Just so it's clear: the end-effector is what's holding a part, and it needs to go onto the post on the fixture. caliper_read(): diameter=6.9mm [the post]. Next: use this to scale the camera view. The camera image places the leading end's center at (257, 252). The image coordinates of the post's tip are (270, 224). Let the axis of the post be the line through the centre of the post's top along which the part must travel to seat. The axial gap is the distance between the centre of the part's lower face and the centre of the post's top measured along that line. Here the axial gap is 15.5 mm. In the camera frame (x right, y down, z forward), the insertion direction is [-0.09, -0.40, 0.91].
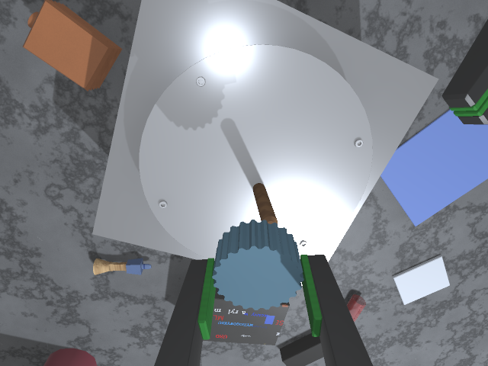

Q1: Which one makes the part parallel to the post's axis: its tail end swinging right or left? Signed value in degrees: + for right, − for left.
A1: 7
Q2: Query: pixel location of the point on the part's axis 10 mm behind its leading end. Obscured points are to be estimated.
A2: (257, 272)
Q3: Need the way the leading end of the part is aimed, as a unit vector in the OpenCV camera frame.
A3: [0.02, -0.49, 0.87]
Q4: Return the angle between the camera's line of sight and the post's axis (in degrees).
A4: 34°
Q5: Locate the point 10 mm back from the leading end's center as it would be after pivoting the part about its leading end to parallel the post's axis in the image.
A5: (260, 270)
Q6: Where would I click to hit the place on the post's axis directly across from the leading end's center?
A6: (277, 247)
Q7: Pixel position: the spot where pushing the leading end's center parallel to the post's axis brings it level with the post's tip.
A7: (252, 229)
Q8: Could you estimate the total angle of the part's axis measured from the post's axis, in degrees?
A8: 8°
